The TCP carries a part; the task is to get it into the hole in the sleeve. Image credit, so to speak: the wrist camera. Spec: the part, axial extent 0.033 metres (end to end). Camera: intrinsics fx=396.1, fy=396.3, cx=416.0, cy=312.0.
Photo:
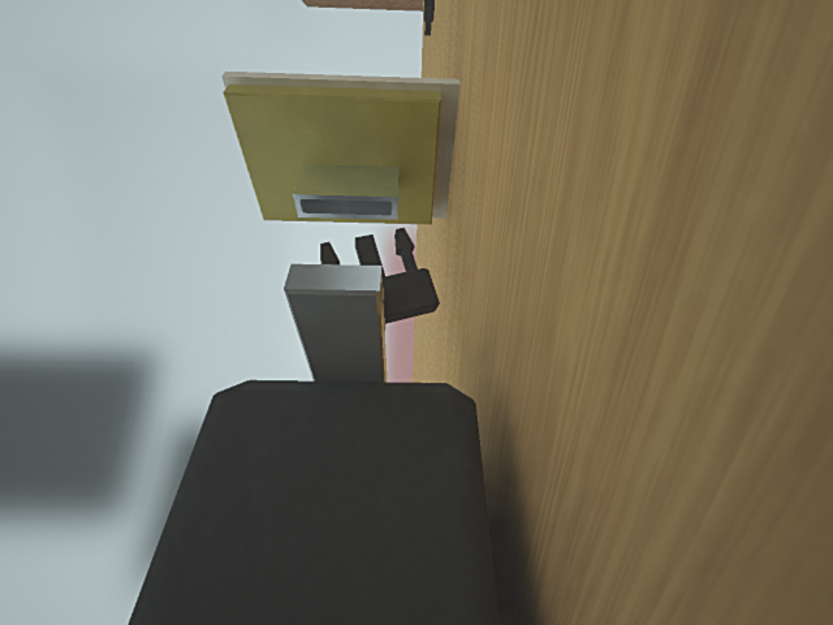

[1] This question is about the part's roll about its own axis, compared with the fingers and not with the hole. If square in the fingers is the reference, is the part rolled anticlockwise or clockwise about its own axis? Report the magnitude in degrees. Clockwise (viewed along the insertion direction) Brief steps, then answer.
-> Across its leading end, its midline runs from [320, 247] to [403, 231]
Square in the fingers, that would run from [320, 247] to [403, 231]
So it's rolled about 0°
Answer: 0°

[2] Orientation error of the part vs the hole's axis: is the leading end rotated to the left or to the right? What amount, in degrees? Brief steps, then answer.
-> Leading end at [363, 238]
30 mm back along its center line: [384, 313]
If it were straight, that would be at [355, 298]
The difference has a component of 33.7 px to the right
At about 2.96 px/mm, that's 33.7 / 2.96 = 11.4 mm
Its back end leans asin(11.4 / 30) = 22° that way, so its leading end points to the left
Answer: Left, 22°

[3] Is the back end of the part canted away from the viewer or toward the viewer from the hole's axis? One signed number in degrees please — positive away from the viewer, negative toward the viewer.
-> +20

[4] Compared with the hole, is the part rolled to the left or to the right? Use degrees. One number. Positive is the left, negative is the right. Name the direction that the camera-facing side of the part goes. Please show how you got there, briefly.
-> Across its leading end, its midline runs from [320, 247] to [403, 231]
Matched to the hole, that would run from [321, 248] to [404, 229]
So it's rolled about 4° to the right
Answer: -4

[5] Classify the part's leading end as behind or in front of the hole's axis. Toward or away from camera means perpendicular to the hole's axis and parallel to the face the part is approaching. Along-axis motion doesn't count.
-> Behind

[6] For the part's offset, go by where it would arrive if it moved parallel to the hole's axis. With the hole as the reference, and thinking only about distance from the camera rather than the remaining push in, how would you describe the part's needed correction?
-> Closer to the camera
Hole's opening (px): [346, 207]
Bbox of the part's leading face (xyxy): [320, 227, 404, 250]
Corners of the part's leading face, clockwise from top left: [320, 243], [404, 227], [402, 234], [321, 250]
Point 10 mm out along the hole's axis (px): [343, 222]
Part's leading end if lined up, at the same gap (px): [341, 232]
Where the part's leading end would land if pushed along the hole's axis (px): [366, 213]
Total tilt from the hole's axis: 30°
